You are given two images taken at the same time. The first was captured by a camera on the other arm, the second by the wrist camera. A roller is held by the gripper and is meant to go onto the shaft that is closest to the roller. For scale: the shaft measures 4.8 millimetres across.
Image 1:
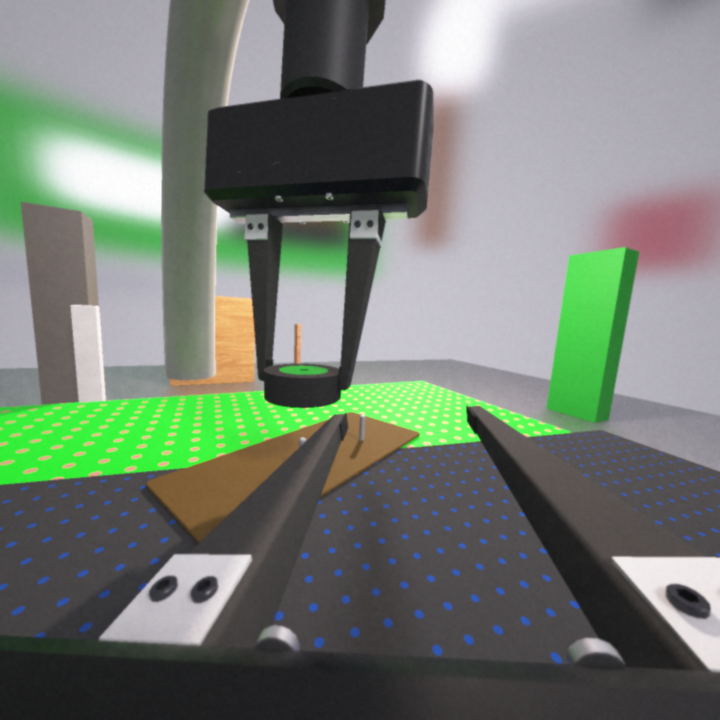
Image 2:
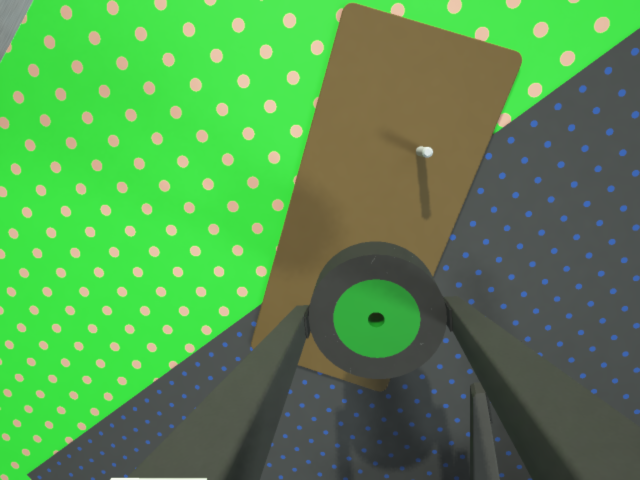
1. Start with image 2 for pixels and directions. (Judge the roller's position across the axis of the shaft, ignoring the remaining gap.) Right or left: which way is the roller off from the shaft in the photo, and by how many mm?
Left, 2.6 mm
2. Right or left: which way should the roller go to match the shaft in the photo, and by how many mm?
Right, 2.6 mm
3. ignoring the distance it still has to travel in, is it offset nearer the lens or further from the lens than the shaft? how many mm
nearer the lens, 5.2 mm
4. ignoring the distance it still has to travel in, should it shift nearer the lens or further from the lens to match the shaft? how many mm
further from the lens, 5.2 mm
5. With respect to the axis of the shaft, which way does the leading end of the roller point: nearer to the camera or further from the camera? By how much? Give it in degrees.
0.0°
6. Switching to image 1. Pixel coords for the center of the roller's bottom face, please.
(303, 396)
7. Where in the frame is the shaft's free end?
(302, 438)
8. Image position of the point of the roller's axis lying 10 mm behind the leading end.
(303, 383)
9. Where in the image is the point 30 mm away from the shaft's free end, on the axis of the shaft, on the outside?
(303, 397)
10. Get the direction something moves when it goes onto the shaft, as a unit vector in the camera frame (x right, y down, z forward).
[-0.05, 0.99, 0.14]
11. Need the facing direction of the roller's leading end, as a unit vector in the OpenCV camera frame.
[-0.05, 0.99, 0.14]
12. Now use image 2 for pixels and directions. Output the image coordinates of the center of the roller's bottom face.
(374, 299)
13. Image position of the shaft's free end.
(378, 285)
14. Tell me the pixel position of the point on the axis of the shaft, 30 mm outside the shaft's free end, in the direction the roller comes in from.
(381, 310)
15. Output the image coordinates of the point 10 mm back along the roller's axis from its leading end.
(375, 309)
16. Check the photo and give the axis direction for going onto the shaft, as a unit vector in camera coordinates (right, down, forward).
[0.11, -0.26, 0.96]
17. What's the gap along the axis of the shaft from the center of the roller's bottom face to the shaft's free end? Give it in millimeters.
28.4 mm
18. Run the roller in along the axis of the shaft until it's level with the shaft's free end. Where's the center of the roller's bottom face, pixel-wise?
(372, 276)
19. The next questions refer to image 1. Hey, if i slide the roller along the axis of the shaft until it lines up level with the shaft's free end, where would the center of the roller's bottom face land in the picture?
(302, 435)
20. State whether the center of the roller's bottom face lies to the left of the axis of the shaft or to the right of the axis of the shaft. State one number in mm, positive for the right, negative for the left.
-0.3
